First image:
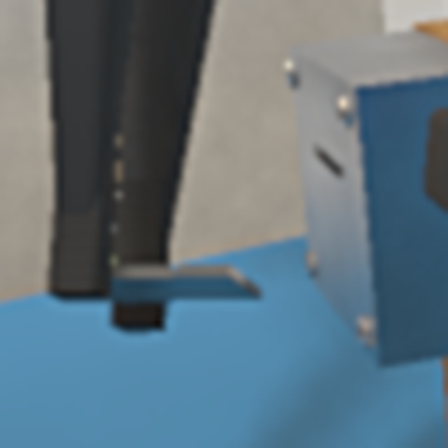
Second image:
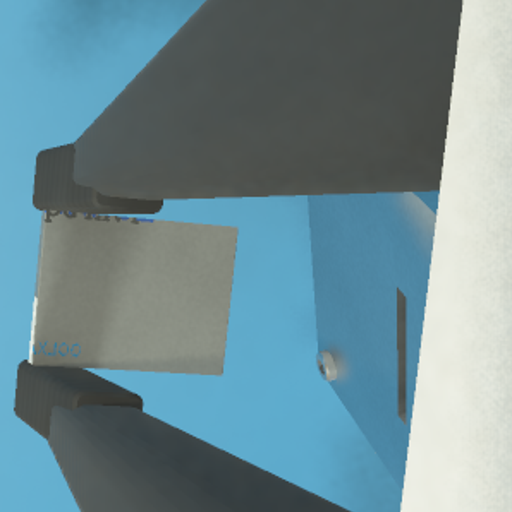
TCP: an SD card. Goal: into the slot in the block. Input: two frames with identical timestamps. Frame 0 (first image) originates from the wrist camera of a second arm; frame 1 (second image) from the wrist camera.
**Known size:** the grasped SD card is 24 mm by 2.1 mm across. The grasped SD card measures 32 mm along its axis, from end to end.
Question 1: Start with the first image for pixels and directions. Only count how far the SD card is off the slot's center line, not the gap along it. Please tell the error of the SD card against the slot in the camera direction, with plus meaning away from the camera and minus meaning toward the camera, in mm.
+7.3 mm
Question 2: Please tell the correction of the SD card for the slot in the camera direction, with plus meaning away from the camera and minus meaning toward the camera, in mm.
-7.3 mm
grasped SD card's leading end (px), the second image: [228, 301]
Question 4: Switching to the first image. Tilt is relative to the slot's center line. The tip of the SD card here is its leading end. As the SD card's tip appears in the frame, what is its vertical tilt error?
Tip tilted down
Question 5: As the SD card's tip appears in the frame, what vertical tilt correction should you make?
Tip tilted up
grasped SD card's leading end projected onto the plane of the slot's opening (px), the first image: [336, 267]
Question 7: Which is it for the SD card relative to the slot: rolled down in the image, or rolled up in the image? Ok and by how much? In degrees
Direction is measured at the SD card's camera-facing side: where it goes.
up, 29°
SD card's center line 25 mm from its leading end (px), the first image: [123, 285]
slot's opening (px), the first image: [328, 161]
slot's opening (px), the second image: [401, 359]
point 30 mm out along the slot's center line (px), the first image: [174, 183]
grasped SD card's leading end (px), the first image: [246, 282]
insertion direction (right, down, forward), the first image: [0.97, -0.12, 0.23]
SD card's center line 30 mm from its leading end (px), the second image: [49, 288]
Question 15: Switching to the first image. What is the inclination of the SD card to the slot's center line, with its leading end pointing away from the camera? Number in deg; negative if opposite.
-24
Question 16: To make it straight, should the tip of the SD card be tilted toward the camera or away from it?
The tip should be tilted 24° away from the camera.
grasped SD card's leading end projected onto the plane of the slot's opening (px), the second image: [337, 269]
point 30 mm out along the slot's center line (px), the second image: [200, 417]
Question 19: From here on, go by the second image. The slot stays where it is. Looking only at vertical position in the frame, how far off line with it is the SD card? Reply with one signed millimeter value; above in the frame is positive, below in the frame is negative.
+15.8 mm
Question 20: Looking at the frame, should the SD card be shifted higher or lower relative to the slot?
Lower
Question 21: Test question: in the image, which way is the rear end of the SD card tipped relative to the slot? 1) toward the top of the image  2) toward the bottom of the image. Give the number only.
1
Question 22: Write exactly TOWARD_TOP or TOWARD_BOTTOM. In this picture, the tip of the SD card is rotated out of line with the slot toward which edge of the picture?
TOWARD_BOTTOM
